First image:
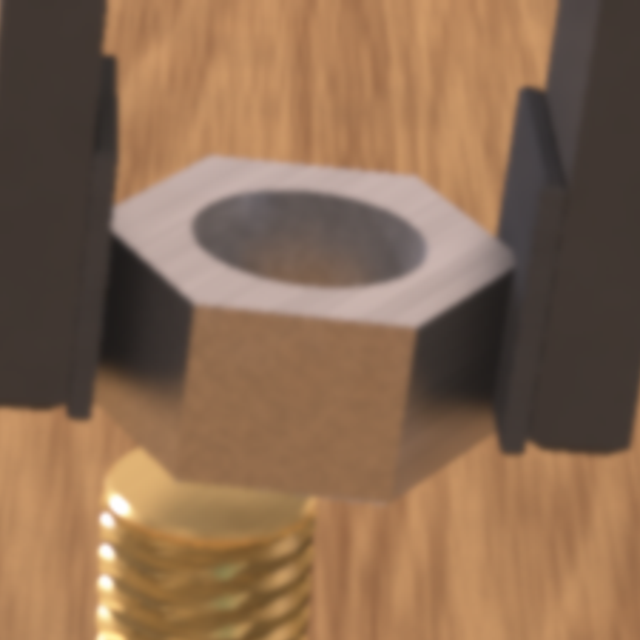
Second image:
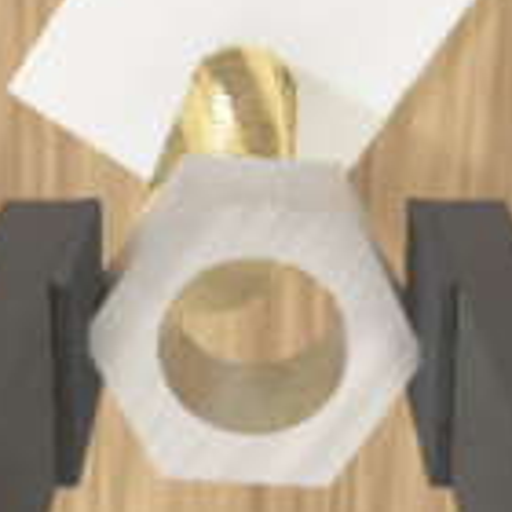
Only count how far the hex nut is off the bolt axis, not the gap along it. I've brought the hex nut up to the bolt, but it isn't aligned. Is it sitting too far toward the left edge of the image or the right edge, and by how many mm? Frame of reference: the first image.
The right edge, 6 mm

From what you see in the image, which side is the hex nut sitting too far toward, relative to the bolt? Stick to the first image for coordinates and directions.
The right

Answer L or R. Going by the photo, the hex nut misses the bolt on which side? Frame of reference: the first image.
R

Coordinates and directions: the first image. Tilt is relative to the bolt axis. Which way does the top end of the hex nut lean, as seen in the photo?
Right

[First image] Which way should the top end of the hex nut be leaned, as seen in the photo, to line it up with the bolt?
Left

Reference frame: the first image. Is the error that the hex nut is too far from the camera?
No
